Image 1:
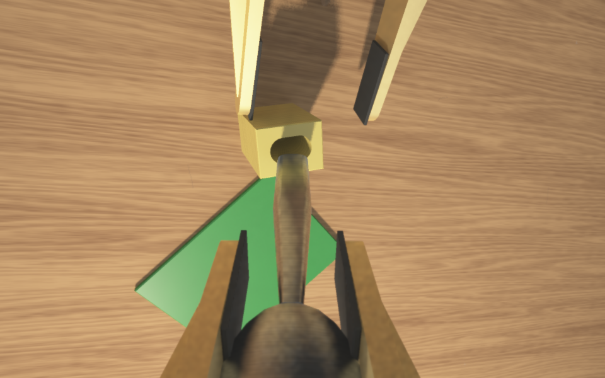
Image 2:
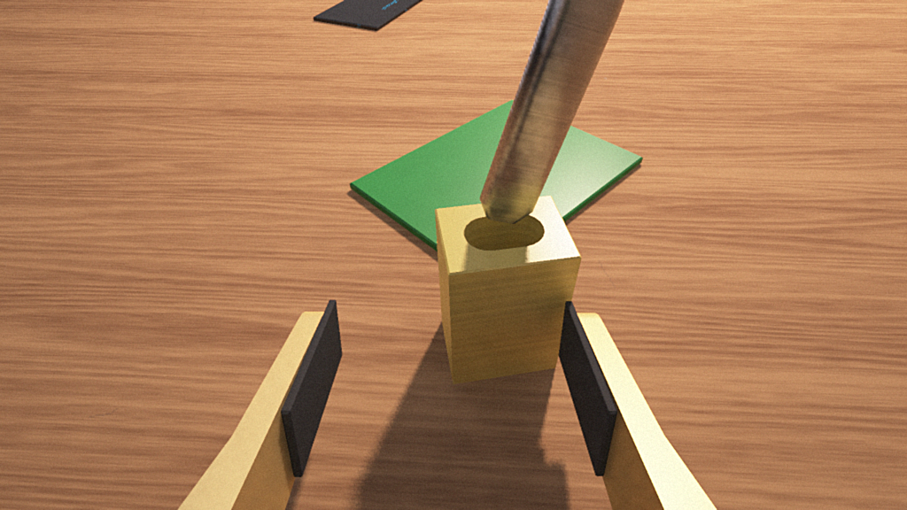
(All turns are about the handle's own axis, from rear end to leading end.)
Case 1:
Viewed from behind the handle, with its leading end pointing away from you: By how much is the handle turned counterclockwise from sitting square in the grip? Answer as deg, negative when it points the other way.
0
